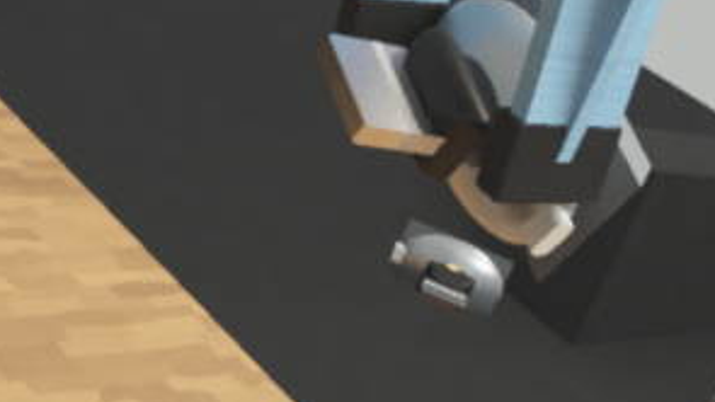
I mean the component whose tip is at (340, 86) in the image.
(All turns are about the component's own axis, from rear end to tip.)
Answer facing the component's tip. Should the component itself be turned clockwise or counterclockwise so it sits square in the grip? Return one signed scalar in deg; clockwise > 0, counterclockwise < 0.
-23.6
